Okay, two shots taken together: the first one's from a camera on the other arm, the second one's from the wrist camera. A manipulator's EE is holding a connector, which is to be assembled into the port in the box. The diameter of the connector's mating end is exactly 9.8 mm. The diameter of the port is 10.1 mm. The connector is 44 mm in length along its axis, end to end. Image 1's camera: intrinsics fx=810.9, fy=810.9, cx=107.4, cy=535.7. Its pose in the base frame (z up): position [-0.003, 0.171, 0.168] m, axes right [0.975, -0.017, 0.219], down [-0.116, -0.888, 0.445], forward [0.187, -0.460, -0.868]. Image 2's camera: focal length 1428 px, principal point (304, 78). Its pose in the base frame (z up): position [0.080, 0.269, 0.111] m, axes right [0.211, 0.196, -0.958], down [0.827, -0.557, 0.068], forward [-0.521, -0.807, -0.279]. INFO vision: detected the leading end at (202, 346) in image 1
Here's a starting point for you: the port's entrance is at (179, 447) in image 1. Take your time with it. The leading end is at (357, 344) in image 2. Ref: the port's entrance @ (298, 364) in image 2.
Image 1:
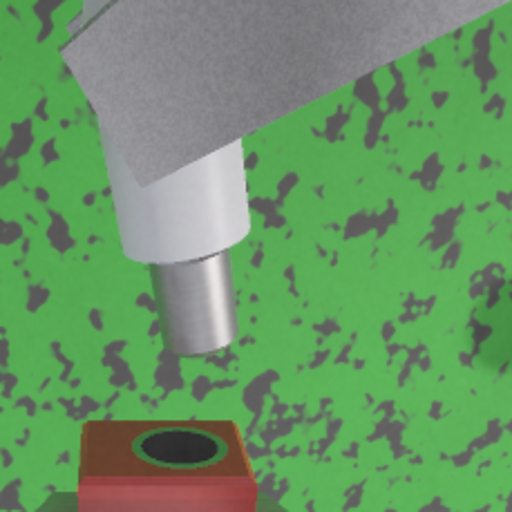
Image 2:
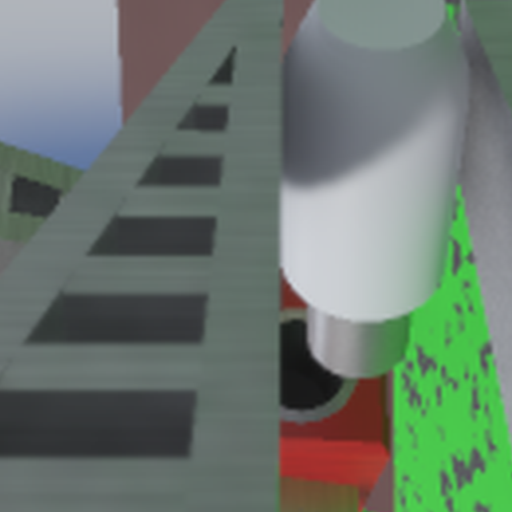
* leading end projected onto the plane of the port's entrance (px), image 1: (196, 433)
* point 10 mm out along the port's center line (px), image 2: (310, 325)
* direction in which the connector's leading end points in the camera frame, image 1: [0.21, 0.77, 0.60]
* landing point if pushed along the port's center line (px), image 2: (339, 390)
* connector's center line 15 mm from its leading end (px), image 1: (184, 229)
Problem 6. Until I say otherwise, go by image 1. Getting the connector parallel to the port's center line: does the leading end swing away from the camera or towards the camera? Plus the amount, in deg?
towards, 7.4°
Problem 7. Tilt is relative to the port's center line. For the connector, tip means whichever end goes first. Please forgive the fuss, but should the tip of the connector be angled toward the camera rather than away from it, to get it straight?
Yes
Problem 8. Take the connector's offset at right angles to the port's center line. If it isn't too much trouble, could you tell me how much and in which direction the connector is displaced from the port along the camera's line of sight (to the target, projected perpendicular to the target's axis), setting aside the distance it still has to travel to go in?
4.6 mm away from the camera
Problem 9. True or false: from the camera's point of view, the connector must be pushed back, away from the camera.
False
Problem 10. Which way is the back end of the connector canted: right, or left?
It's canted left.
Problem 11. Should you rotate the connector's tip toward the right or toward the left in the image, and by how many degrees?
Toward the left, 11.2°
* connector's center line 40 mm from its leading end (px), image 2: (378, 40)
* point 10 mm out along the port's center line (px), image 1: (183, 374)
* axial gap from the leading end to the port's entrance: 12.2 mm
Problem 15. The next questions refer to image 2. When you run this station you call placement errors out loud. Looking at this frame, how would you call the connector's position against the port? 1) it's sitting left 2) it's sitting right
2
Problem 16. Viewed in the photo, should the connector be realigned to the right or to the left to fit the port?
Left
